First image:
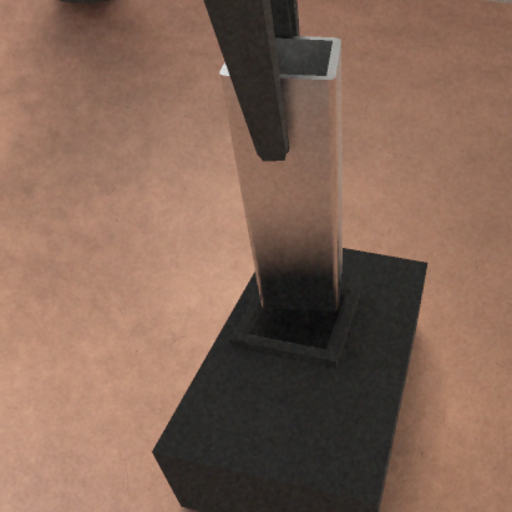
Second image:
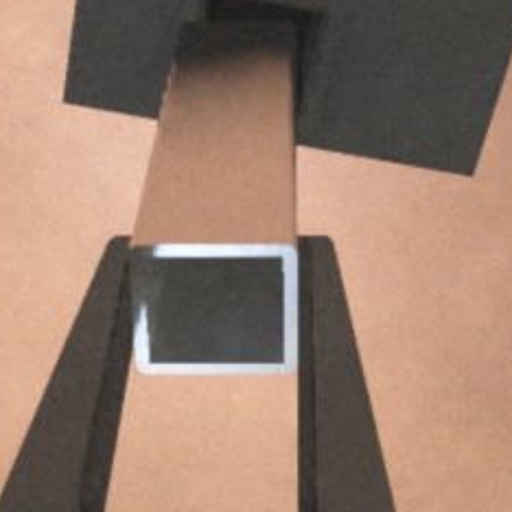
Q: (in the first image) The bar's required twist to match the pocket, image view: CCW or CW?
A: CW
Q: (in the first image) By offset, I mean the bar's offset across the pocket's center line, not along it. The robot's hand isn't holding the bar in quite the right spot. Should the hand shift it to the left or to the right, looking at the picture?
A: It should shift it to the left.
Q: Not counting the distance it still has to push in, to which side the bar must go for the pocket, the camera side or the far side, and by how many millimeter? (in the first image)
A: To the camera side, 2.1 mm.
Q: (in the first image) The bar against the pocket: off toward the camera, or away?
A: away
